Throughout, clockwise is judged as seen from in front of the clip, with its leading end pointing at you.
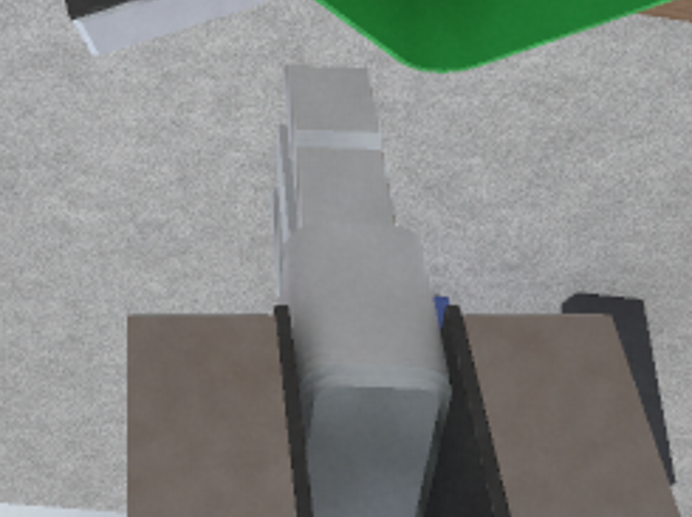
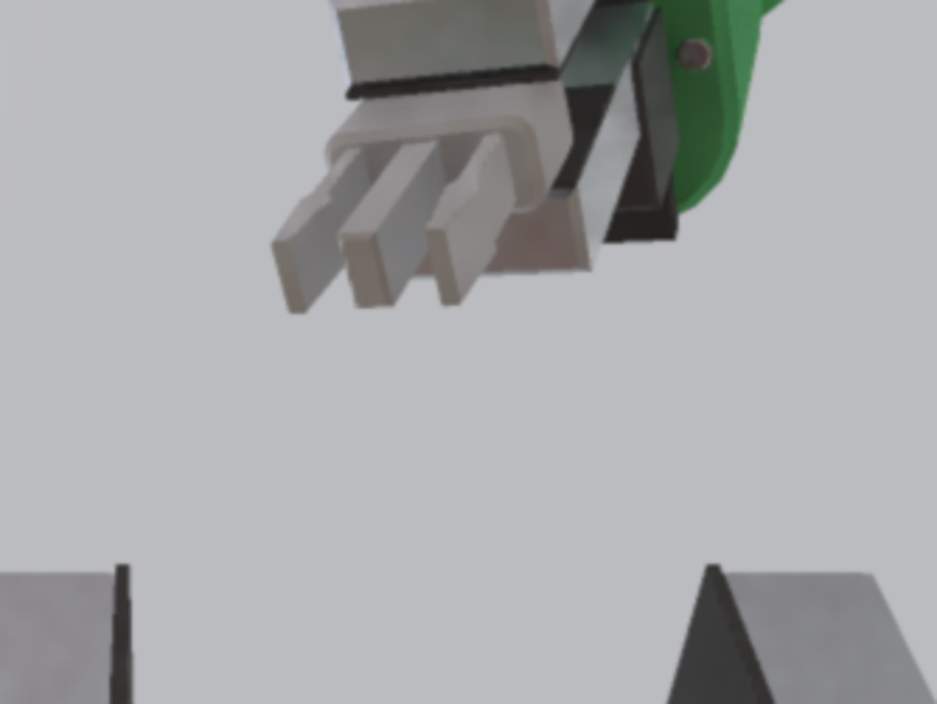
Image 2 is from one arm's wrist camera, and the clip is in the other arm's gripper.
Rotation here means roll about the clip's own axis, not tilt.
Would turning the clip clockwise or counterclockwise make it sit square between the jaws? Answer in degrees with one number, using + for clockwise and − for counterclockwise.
2
